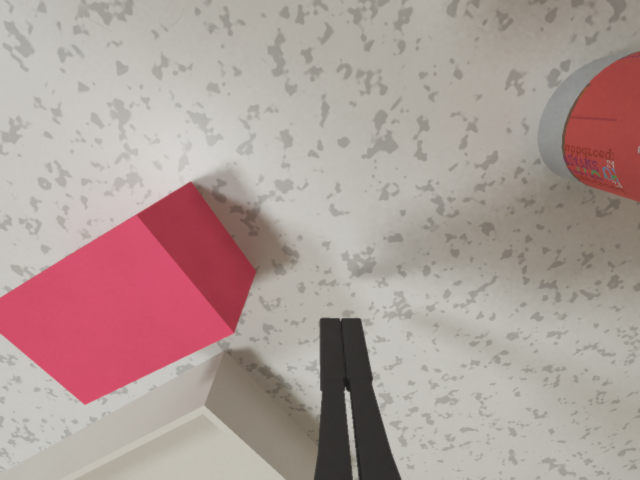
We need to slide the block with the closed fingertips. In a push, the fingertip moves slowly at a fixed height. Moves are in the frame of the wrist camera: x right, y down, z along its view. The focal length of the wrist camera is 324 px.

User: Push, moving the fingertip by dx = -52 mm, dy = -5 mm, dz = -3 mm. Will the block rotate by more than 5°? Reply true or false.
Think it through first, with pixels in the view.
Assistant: The push goes from (340, 324) to (210, 312).
In the view, it goes mostly left.
The center of mass is at (140, 288). Projected to the push's height, it's at (125, 304).
The push's line passes through the center of mass.
Pushing left, through the center of mass, slides it with almost no turn.
Answer: false

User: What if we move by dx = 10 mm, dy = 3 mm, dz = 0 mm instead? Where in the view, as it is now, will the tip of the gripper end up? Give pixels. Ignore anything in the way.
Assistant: (365, 332)

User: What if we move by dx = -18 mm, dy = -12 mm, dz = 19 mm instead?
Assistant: (298, 288)

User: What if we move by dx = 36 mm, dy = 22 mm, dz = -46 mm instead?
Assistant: (486, 450)
